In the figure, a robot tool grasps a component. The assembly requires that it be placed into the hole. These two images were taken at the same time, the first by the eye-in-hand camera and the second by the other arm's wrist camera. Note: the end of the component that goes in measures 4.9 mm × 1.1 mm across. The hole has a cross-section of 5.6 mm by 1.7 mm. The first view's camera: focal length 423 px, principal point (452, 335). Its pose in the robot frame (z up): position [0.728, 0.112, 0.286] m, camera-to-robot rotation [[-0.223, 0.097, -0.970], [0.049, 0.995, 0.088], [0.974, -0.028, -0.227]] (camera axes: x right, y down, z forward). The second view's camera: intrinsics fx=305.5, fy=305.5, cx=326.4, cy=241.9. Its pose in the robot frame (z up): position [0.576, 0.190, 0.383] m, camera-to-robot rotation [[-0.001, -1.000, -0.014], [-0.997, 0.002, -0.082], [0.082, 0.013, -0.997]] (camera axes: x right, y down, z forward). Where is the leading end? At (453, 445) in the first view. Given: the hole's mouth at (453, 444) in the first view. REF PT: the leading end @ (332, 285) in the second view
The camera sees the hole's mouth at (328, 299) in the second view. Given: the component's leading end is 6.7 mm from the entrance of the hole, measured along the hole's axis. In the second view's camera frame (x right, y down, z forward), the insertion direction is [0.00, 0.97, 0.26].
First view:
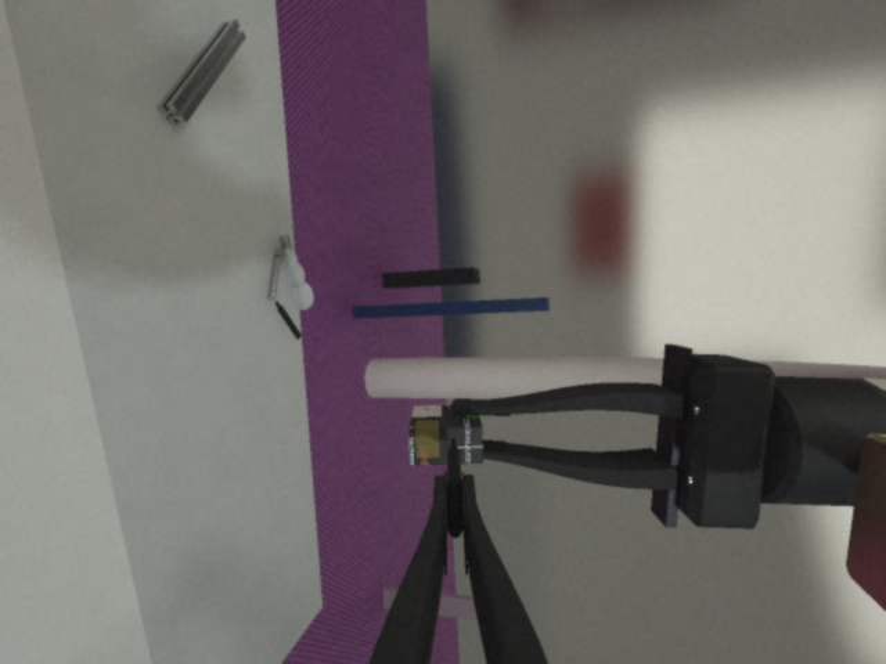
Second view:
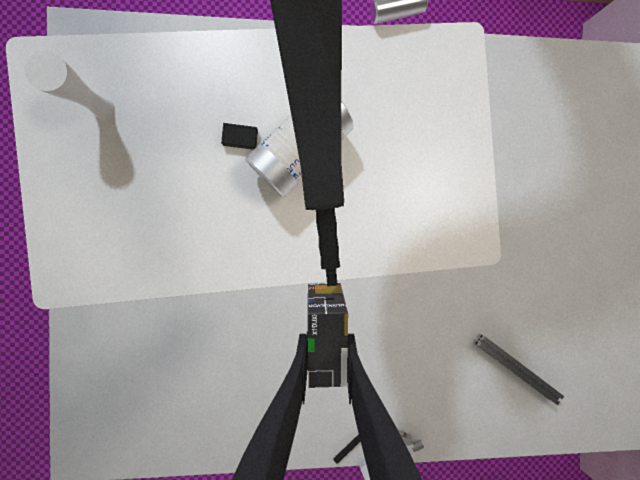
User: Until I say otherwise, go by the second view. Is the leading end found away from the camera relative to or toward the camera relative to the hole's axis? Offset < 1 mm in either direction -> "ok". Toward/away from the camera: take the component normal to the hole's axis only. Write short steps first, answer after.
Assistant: The second view: leading end at (332, 285), hole at (328, 299)
The first view: leading end at (453, 445), hole at (453, 444)
Let g be the gap along the axis, d the offset away from the second view's camera, and s the offset to the right in the second view
s ≈ 1.9 mm
In the second view it looks 6.1 mm out along the axis: 0.9 g + 0.43 d = 6.1
In the first view it looks 0.0 mm across the axis (right is positive): -0.99 d + 0.11 s = 0.0
Solving: g = 6.7 mm, d = 0.2 mm
Final answer: ok

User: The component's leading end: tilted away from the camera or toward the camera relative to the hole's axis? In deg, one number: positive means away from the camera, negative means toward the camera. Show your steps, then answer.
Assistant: If it were straight, the component would be seen about 67° from end-on
It's seen about 68° from end-on
Its back end leans 68 - 67 = 1° away from the camera, so its leading end points toward the camera
Final answer: -1

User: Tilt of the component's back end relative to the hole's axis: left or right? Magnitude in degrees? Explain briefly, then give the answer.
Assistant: Leading end at (332, 285)
30 mm back along its center line: (326, 221)
If it were straight, that would be at (332, 221)
The difference has a component of 6.5 px left
At about 2.29 px/mm, that's 6.5 / 2.29 = 2.8 mm
Its back end leans asin(2.8 / 30) = 5° that way, so its leading end points right
Final answer: left, 5°
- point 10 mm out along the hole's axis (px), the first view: (453, 452)
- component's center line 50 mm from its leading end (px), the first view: (454, 516)
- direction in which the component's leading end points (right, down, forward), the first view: [-0.01, -0.20, 0.98]
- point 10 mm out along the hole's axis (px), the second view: (328, 279)
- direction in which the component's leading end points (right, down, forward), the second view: [0.09, 0.97, 0.25]
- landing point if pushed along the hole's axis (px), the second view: (332, 298)
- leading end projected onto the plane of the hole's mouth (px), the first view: (453, 440)

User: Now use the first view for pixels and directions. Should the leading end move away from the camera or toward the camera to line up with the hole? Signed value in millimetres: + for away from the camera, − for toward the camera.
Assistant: +2.0

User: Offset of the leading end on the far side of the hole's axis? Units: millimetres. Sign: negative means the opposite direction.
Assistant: -2.0
